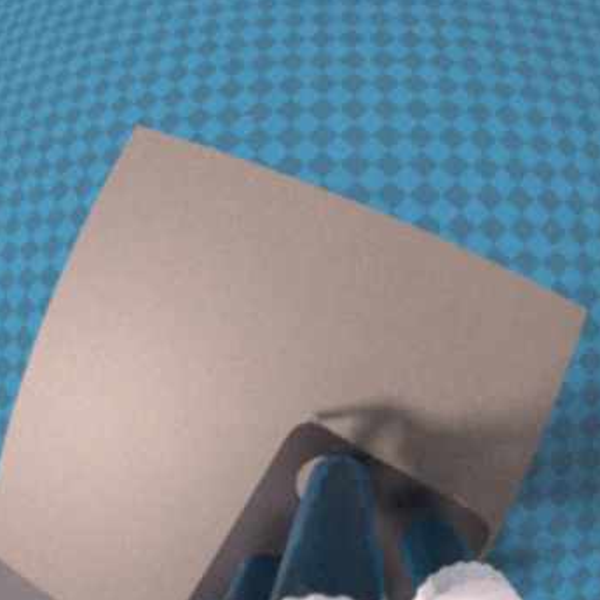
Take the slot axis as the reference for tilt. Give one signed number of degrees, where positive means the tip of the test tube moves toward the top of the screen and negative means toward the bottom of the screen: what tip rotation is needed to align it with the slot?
-4

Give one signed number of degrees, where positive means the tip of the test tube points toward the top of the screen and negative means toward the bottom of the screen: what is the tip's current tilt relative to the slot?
4

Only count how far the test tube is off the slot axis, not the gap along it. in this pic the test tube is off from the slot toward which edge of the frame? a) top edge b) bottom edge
a

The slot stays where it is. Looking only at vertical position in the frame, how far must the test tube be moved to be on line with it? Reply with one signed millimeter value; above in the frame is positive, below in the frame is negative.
-2 mm

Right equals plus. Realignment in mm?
-5 mm

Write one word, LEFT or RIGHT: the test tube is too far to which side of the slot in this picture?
RIGHT
